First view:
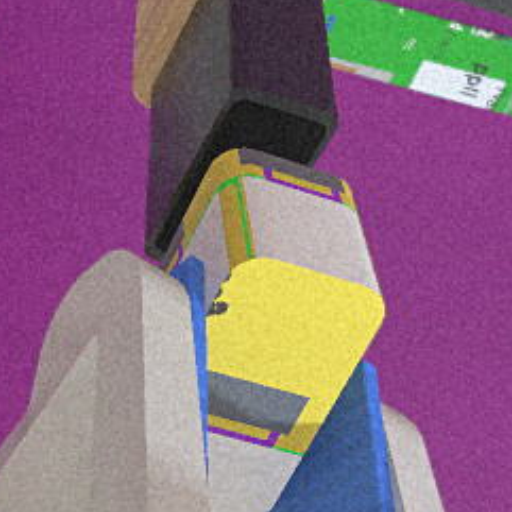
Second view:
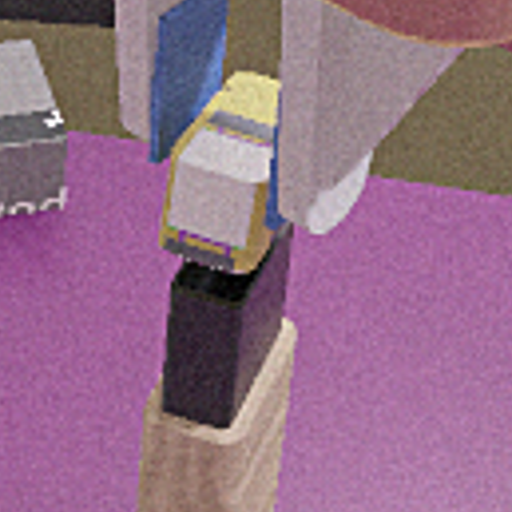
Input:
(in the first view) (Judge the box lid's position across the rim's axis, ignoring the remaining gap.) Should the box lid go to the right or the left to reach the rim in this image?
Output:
The right

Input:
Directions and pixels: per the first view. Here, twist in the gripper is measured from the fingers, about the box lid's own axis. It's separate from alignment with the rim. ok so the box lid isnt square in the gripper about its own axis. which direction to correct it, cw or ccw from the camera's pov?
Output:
cw

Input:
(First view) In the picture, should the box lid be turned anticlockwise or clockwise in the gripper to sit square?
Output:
clockwise

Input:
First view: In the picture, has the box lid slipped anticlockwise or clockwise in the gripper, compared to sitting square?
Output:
anticlockwise

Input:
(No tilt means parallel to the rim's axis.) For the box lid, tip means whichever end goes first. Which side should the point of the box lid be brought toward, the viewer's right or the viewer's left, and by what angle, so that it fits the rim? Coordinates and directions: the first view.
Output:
The viewer's right, 5°

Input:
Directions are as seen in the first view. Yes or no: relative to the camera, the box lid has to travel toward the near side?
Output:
Yes

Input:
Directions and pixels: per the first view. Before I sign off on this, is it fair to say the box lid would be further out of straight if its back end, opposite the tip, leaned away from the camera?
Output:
No
